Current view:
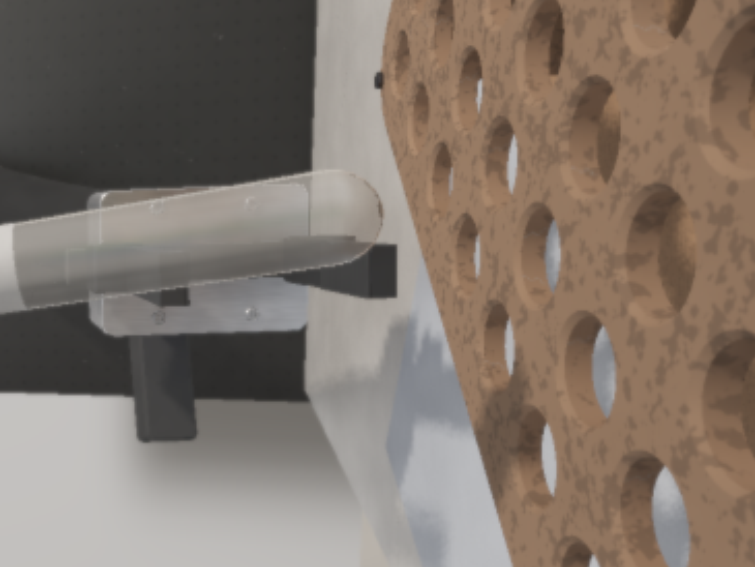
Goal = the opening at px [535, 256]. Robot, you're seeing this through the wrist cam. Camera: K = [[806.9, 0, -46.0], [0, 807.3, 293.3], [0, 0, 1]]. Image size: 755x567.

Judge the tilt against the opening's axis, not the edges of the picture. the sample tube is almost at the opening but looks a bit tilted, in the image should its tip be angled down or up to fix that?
its tip should be angled down.

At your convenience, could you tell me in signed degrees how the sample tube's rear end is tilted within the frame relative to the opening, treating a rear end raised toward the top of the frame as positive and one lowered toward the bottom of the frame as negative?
-8°

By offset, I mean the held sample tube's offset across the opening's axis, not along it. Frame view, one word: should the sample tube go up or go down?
down

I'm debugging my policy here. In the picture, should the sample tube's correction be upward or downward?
Downward

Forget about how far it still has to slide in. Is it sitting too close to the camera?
Yes
